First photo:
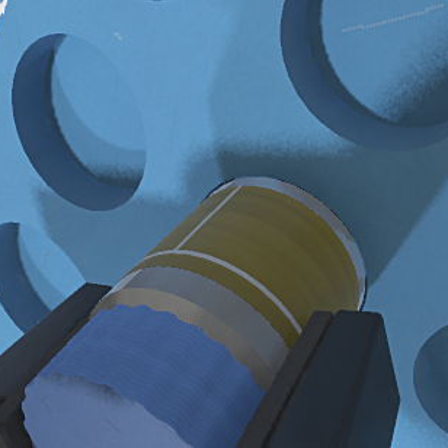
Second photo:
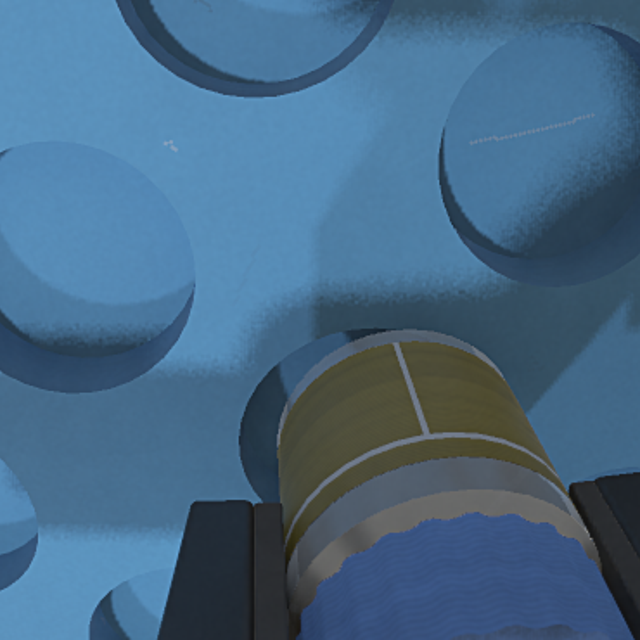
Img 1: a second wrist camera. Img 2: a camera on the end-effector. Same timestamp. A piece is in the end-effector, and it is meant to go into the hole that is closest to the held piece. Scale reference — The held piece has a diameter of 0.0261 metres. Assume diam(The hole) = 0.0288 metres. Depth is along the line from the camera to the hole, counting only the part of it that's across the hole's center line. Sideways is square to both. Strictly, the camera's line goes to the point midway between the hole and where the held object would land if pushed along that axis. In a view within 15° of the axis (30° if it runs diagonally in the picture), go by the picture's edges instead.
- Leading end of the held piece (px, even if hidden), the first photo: [282, 256]
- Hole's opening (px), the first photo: [275, 265]
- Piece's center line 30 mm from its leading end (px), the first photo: [185, 388]
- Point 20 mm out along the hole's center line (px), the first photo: [218, 343]
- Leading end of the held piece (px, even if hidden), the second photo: [396, 428]
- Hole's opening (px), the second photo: [365, 441]
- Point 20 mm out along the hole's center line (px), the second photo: [388, 550]
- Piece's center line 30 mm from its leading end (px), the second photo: [447, 614]
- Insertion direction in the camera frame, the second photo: [-0.02, -0.25, 0.97]
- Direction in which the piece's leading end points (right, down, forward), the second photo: [-0.02, -0.25, 0.97]
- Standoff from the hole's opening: 2.9 mm
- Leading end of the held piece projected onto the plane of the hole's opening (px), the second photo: [392, 415]
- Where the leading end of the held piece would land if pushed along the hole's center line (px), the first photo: [289, 246]
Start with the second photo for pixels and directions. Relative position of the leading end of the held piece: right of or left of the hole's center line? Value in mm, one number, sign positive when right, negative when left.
3.7
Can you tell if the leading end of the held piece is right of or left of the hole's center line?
Right
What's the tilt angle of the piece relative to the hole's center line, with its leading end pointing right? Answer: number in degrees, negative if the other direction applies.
0
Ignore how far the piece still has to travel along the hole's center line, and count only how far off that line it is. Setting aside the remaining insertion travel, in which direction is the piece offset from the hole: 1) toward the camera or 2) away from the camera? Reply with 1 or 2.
1
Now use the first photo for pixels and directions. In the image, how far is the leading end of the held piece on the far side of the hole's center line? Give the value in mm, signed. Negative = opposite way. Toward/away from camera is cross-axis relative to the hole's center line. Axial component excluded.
-4.4
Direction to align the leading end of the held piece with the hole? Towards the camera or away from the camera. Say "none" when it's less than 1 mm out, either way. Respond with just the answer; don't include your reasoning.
Away
